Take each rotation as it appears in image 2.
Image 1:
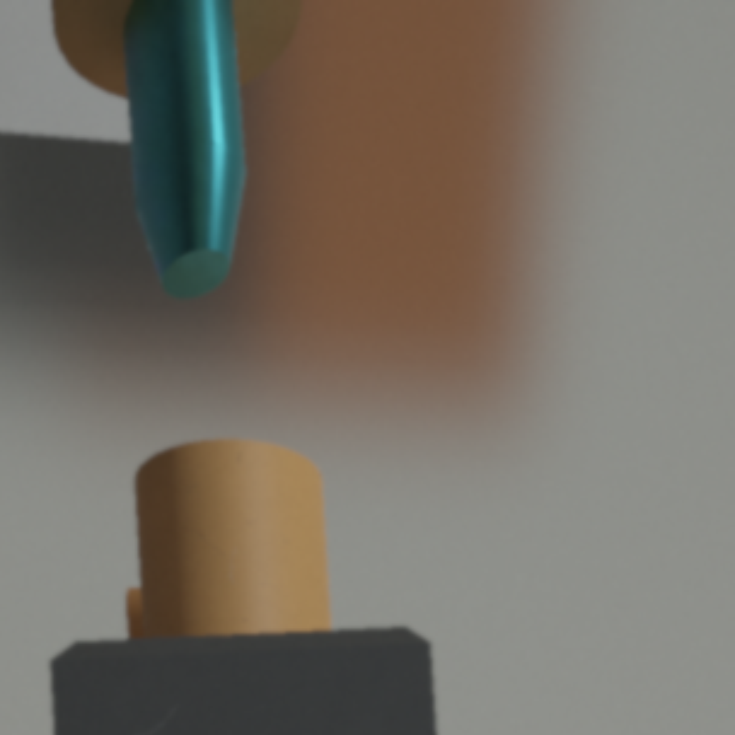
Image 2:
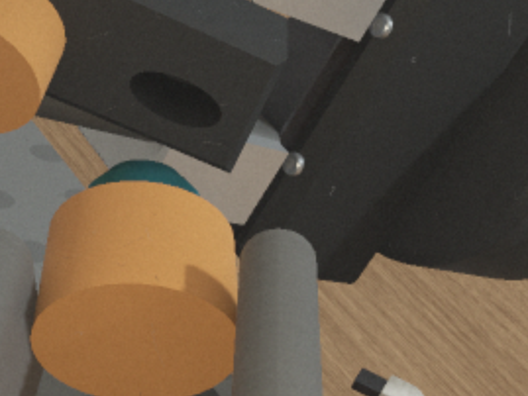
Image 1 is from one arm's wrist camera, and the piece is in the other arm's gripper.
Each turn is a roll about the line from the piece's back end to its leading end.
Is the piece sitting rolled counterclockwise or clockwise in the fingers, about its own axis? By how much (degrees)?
Clockwise, 8°
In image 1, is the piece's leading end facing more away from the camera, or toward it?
Toward
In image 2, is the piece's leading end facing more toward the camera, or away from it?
Away
